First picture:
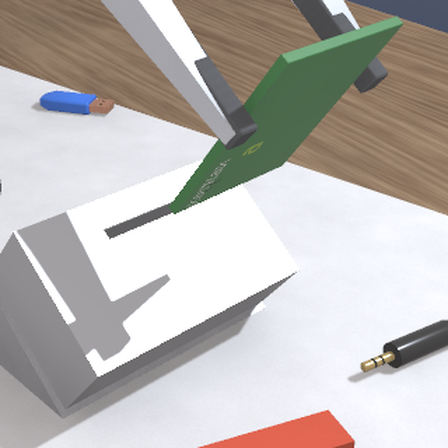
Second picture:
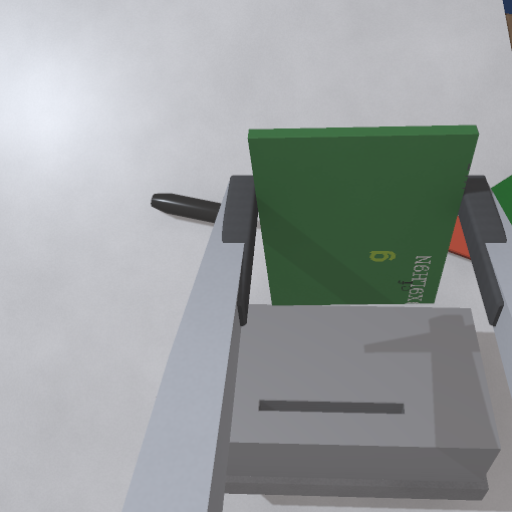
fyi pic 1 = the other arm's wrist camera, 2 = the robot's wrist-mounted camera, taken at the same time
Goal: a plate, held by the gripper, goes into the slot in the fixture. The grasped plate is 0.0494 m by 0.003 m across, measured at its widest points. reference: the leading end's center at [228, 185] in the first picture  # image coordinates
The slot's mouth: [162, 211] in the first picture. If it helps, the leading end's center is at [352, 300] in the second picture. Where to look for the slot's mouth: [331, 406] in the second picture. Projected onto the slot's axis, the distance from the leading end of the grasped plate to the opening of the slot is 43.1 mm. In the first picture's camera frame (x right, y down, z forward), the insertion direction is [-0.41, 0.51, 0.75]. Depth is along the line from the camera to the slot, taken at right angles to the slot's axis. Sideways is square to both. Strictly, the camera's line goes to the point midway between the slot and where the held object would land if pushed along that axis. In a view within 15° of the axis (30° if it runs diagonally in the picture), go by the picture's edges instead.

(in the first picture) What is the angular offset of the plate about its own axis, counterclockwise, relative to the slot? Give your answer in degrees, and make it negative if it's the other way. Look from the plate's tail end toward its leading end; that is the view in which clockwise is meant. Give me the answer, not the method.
2

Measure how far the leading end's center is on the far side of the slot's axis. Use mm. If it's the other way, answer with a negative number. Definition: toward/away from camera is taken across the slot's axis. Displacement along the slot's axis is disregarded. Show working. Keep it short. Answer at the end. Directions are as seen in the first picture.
The first picture: leading end at [228, 185], slot at [162, 211]
The second picture: leading end at [352, 300], slot at [331, 406]
Let g be the gap along the axis, d the offset away from the first picture's camera, and s the offset to the right in the first picture
s ≈ 10.9 mm
In the first picture it looks 19.3 mm out along the axis: 0.64 g + 0.77 d - 0.02 s = 19.3
In the second picture it looks 5.2 mm across the axis (right is positive): -0.92 d - 0.38 s = 5.2
Solving: g = 42.7 mm, d = -10.2 mm
Answer: -10.2

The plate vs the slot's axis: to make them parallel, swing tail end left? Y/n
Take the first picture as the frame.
No

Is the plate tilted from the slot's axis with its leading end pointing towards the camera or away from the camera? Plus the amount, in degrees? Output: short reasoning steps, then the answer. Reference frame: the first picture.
Leading end at [228, 185]
50 mm back along its center line: [310, 82]
If it were straight, that would be at [314, 90]
The difference has a component of 3.6 px away from the camera
At about 2.34 px/mm, that's 3.6 / 2.34 = 1.5 mm
Its tail end leans asin(1.5 / 50) = 2° that way, so its leading end points towards the camera
Answer: Towards, 2°
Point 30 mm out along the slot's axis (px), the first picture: [199, 167]
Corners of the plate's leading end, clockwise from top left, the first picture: [168, 207], [276, 159], [282, 166], [173, 215]
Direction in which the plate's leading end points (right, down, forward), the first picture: [-0.39, 0.56, 0.73]
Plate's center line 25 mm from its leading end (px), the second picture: [355, 251]
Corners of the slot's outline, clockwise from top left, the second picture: [259, 399], [403, 403], [404, 413], [258, 409]
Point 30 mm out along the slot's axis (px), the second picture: [333, 363]
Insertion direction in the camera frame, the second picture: [0.01, 0.72, 0.70]
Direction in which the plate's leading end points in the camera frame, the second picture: [0.02, 0.68, 0.73]
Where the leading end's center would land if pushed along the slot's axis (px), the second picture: [347, 369]
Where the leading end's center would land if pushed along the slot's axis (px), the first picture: [170, 248]

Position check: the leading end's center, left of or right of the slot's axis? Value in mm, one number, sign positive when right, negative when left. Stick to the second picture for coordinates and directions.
4.8

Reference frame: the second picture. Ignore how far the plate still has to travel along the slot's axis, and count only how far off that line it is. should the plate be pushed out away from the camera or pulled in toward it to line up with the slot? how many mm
pulled in toward the camera, 14.1 mm

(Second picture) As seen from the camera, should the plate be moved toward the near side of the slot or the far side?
near
